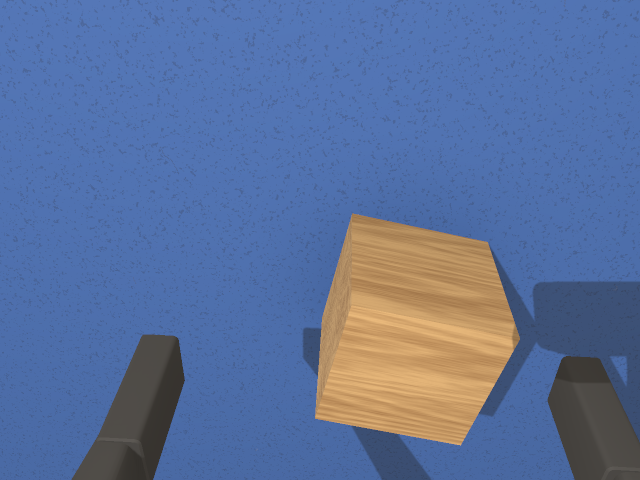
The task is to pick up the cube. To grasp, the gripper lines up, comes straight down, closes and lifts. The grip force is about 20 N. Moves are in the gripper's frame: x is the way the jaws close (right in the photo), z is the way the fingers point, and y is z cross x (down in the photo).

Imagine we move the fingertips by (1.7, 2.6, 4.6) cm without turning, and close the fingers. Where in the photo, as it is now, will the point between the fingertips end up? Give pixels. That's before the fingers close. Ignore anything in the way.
(404, 329)

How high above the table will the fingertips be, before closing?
3.2 cm

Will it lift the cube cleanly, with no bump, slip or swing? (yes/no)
yes

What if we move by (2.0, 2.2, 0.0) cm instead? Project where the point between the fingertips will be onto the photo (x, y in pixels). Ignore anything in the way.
(425, 422)

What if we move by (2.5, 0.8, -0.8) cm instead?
(454, 416)
